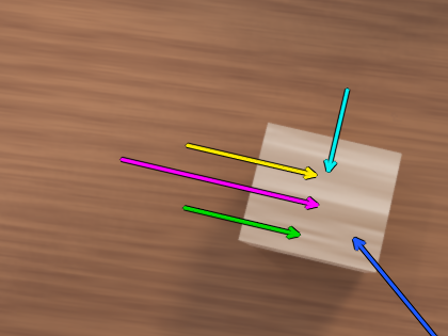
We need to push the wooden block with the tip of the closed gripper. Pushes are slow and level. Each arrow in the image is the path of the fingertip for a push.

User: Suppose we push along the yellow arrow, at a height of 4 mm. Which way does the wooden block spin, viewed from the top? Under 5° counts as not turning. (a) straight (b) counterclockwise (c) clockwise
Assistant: c
